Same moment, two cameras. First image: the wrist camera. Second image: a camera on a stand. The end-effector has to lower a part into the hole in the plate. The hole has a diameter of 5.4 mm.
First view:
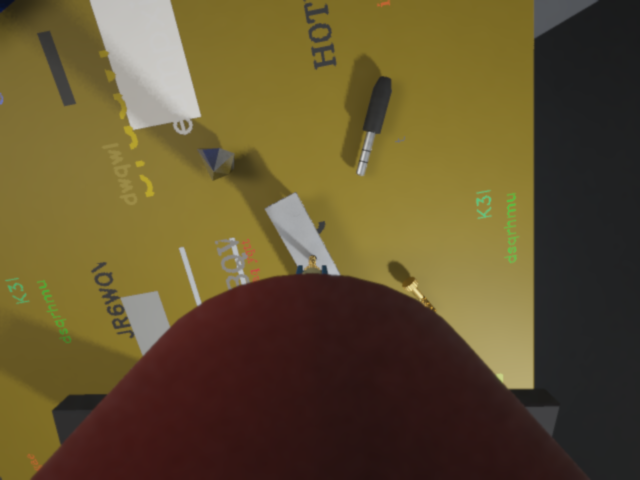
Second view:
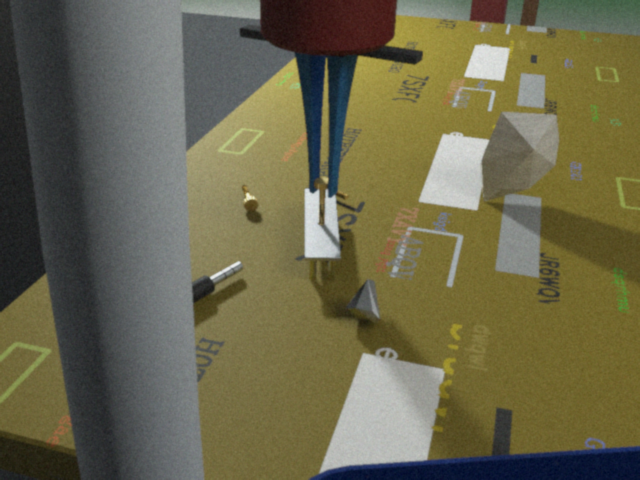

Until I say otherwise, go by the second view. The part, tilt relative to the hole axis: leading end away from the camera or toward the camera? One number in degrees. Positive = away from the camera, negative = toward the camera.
0
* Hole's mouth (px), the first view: (313, 258)
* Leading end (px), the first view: (312, 258)
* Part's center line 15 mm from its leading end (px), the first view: (312, 265)
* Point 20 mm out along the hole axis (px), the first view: (313, 267)
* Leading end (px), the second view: (321, 223)
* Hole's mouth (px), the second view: (320, 223)
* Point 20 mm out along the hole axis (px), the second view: (321, 199)
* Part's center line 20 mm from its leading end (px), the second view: (322, 199)
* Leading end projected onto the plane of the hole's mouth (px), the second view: (321, 223)
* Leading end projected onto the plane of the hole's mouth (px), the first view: (312, 258)
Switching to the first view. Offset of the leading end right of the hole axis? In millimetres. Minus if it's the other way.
-1
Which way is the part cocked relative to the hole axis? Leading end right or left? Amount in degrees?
0 degrees
